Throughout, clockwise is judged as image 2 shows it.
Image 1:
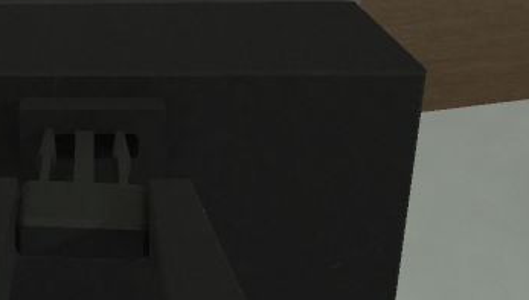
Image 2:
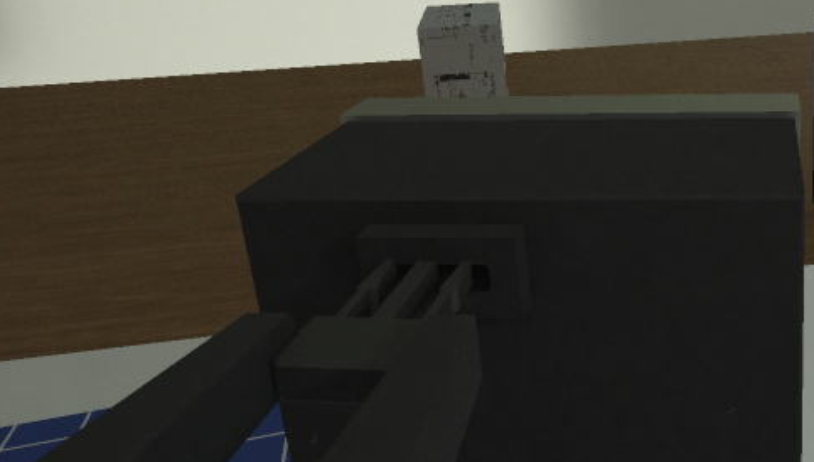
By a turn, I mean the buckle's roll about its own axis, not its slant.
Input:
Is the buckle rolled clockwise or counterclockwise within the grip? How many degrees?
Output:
Clockwise, 2°
